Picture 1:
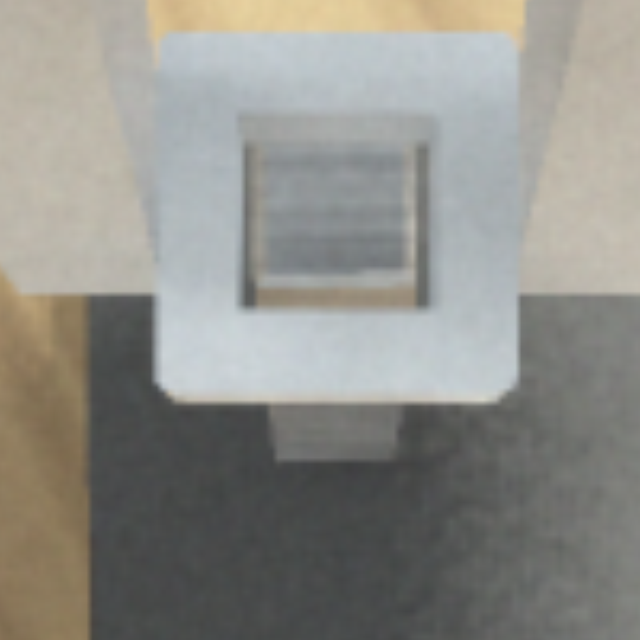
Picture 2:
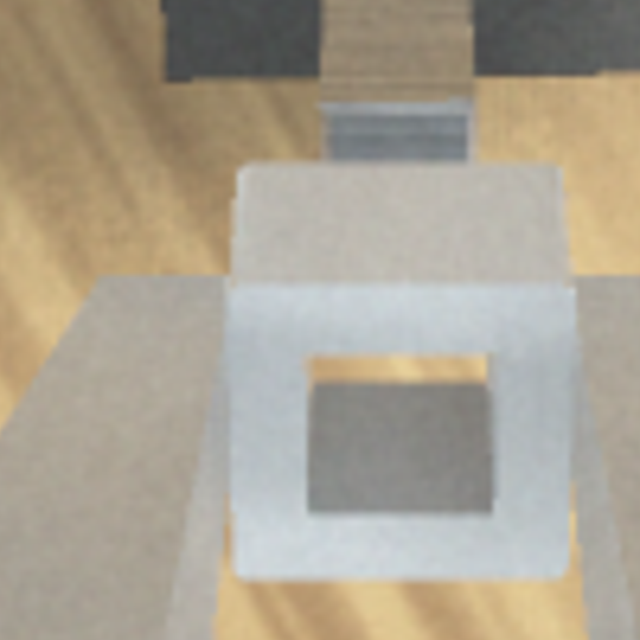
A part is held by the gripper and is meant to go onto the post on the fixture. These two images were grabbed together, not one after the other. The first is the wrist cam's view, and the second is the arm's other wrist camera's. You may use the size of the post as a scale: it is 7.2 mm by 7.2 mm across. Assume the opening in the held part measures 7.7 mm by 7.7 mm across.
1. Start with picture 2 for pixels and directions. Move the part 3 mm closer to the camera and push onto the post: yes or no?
No. Swing the part's back end 6° closer to the camera, pivoting on its leading end. Then make that move, and guide it straight on.
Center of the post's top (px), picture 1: x=334, y=205
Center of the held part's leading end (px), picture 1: x=336, y=234
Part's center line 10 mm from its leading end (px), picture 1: x=336, y=214
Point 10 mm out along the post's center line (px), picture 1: x=334, y=158
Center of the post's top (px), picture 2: x=398, y=179
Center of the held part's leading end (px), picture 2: x=400, y=303
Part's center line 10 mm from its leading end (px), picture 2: x=400, y=417
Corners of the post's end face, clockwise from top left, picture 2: x=329, y=116, x=465, y=114, x=467, y=241, x=332, y=243
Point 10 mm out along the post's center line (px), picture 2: x=399, y=260
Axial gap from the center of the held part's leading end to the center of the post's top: 8 mm
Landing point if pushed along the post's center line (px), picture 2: x=399, y=237
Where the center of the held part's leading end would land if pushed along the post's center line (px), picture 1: x=335, y=268

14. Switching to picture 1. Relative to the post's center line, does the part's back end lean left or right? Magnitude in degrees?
0°
